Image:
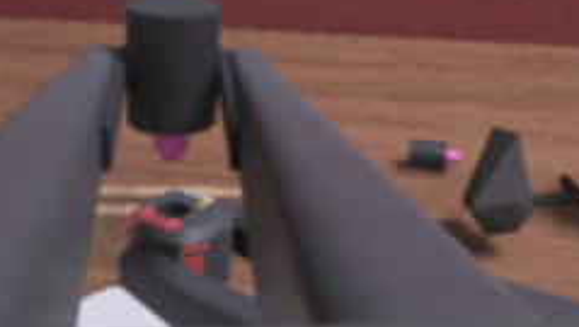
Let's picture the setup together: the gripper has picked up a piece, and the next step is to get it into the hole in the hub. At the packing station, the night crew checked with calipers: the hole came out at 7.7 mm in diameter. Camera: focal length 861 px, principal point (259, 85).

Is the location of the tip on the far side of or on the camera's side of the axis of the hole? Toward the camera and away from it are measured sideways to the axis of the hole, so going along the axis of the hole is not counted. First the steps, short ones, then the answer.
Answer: Tip at (170, 158), hole at (172, 209)
Gap along the axis ≈ 18.2 mm
Pushed straight in, it lands at (169, 243)
Its miss has a component of 34.2 px towards the camera
Scale that way ≈ 2.38 px/mm
Offset = 34.2 / 2.38 = 14.4 mm
Answer: camera's side
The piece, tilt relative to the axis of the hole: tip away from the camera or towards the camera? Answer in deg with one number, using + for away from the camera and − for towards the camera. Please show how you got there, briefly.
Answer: Tip at (170, 158)
20 mm back along its center line: (172, 56)
If it were straight, that would be at (172, 56)
The difference has a component of 0.1 px away from the camera
At about 1.64 px/mm, that's 0.1 / 1.64 = 0.1 mm
Its tail end leans asin(0.1 / 20) = 0° that way
Answer: 0
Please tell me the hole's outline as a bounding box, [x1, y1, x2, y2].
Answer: [154, 201, 190, 218]
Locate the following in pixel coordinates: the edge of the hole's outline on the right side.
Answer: (190, 209)
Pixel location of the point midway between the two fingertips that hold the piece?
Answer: (172, 64)
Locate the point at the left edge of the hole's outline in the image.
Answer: (154, 209)
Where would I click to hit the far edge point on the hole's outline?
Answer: (172, 201)
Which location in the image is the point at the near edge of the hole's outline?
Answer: (172, 218)
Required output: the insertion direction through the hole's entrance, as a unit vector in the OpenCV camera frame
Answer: [-0.04, 0.94, 0.33]
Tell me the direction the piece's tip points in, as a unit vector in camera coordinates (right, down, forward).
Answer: [-0.05, 0.95, 0.32]
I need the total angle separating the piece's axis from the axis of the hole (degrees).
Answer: 0 deg
